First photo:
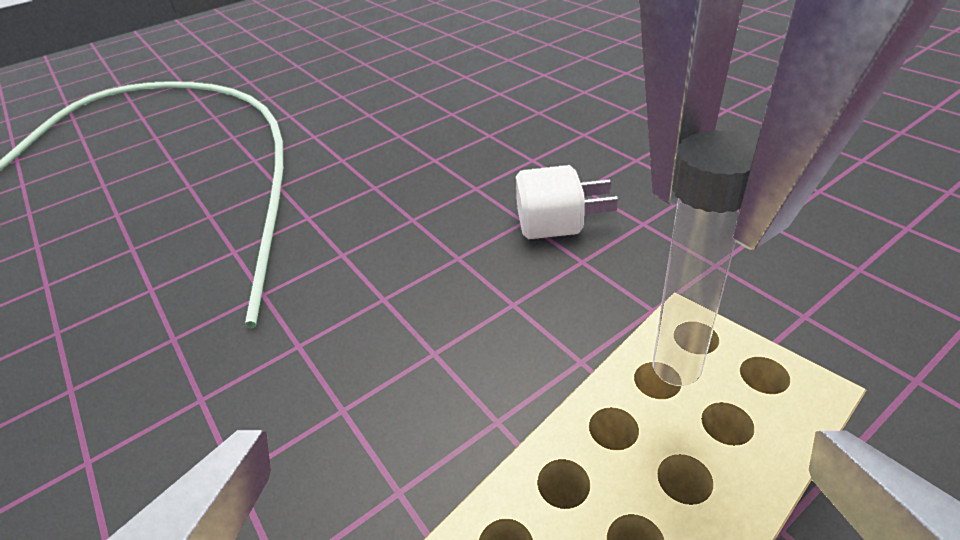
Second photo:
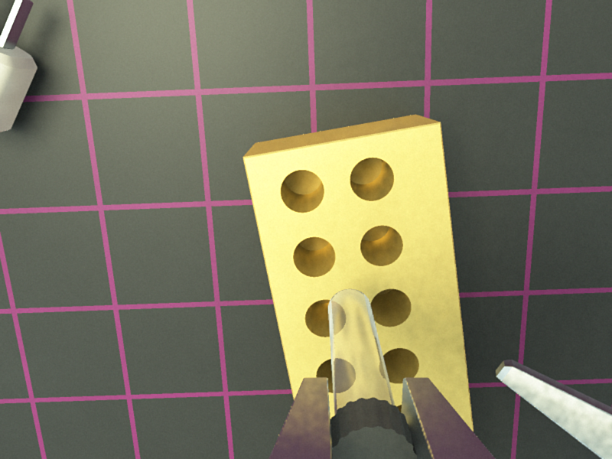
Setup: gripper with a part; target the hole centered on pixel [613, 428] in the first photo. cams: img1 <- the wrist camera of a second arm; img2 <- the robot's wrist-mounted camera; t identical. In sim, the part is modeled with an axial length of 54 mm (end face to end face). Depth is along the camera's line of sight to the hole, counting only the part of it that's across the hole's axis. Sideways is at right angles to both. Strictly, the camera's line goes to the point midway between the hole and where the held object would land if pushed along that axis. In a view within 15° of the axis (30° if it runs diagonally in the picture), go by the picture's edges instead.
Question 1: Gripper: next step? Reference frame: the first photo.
Move the part 11 mm to the left and 7 mm nearer to the camera. Then push it straight in.
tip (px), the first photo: (676, 368)
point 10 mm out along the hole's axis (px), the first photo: (616, 403)
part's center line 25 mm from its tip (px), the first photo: (693, 286)
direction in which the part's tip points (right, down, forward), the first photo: [0.10, 0.74, 0.67]
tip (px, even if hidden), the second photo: (349, 306)
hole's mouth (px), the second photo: (325, 318)
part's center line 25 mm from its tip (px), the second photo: (357, 360)
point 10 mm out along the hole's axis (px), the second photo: (326, 334)
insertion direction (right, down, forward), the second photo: [0.00, -0.27, 0.96]
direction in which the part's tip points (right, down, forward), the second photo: [0.01, -0.28, 0.96]
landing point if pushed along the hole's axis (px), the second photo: (344, 279)
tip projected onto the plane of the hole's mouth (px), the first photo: (665, 416)
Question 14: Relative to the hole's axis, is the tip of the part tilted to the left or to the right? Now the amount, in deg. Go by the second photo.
1° right
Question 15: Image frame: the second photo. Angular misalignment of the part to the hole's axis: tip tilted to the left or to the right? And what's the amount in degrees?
1° right
